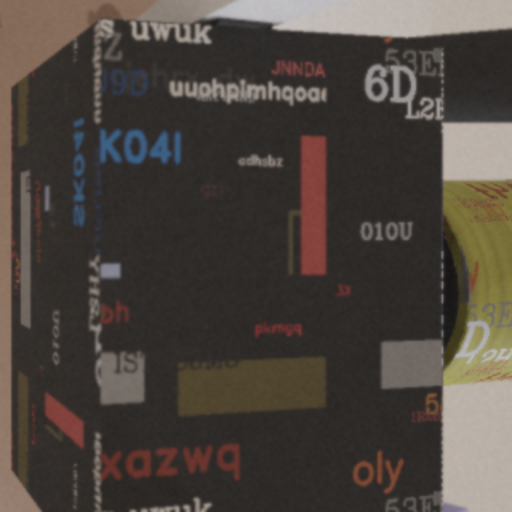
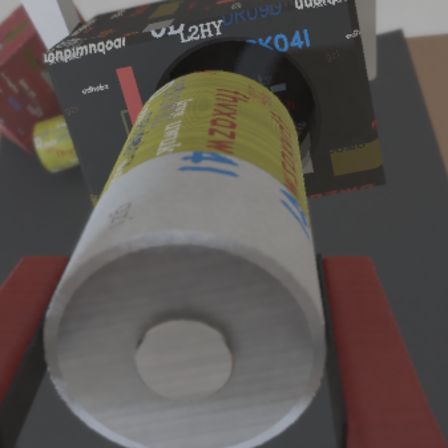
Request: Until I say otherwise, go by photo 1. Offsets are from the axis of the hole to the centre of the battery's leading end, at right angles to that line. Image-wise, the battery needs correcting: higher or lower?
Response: Higher
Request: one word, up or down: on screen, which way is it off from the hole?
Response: down
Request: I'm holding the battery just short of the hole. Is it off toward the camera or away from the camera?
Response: It's off away from the camera.
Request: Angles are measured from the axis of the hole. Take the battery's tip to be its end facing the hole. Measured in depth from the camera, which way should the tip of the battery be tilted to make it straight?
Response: Away from the camera
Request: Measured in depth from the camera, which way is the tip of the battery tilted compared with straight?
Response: Toward the camera
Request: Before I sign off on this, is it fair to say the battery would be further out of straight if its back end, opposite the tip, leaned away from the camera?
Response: Yes
